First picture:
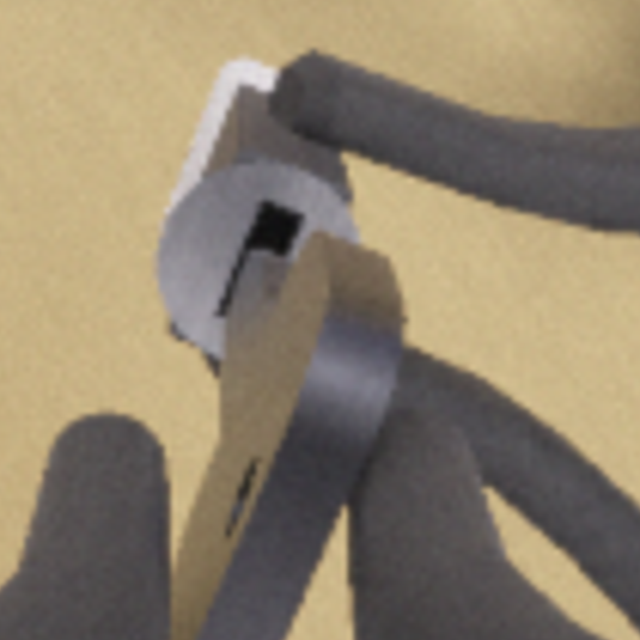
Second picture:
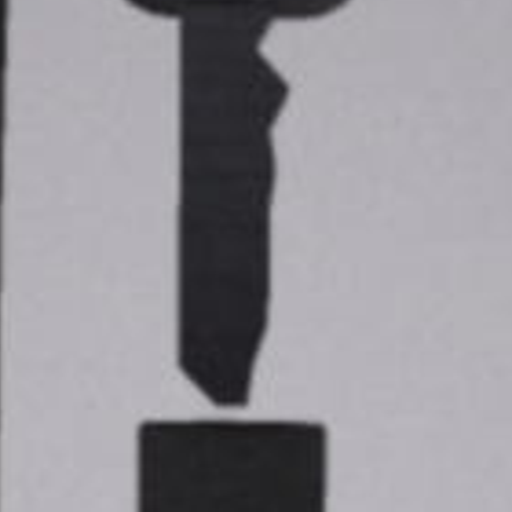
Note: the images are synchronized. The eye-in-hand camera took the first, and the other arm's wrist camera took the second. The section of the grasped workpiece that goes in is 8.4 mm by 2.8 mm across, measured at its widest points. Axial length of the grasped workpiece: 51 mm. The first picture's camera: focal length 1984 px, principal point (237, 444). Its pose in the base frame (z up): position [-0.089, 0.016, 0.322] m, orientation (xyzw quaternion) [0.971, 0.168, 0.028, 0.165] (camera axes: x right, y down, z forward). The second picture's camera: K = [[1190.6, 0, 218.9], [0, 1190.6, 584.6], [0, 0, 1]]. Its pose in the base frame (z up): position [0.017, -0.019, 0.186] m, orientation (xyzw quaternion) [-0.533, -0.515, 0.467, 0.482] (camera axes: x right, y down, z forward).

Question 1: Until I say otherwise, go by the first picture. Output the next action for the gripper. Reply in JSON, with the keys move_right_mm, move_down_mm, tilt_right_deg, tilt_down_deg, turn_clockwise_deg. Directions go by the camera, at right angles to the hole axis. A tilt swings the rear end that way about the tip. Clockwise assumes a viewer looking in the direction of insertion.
{"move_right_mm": -0.2, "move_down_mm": -0.1, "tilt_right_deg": 0, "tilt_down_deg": 0, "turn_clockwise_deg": 0}
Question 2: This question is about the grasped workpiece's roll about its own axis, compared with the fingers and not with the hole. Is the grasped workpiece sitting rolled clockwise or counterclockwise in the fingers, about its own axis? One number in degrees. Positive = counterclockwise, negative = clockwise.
-22
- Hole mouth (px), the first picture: (260, 265)
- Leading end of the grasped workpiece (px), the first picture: (262, 271)
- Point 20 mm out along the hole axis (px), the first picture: (264, 345)
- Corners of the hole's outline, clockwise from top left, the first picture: (262, 197), (306, 215), (258, 332), (214, 315)
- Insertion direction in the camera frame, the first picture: [0.00, -0.32, 0.95]
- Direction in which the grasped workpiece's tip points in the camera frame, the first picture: [0.00, -0.32, 0.95]
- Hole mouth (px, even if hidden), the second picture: (231, 423)
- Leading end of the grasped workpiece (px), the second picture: (231, 406)
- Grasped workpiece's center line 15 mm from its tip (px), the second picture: (233, 208)
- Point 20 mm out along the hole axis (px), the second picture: (234, 160)
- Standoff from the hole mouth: 1.3 mm
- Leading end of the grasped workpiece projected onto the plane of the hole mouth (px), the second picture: (231, 423)
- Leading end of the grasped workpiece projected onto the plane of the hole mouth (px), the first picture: (262, 267)
